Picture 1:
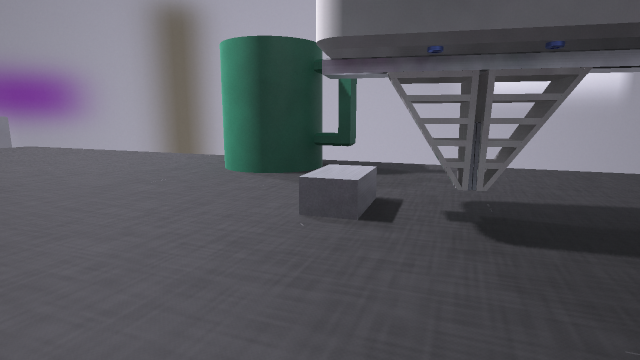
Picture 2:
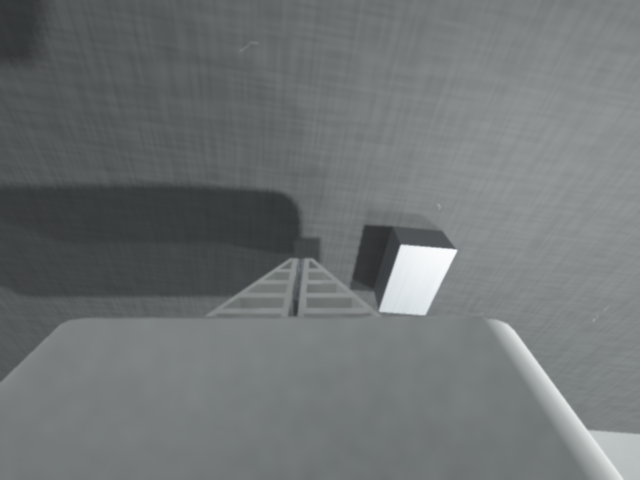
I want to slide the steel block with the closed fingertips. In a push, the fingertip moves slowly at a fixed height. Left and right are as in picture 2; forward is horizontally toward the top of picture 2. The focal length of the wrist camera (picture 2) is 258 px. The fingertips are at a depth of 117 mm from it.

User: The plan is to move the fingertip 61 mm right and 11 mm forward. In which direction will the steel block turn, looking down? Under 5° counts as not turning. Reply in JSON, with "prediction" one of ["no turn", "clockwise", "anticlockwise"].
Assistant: {"prediction": "clockwise"}

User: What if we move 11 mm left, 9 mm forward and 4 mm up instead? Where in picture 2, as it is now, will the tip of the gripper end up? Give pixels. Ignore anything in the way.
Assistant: (274, 258)

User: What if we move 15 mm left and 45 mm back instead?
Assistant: (277, 331)
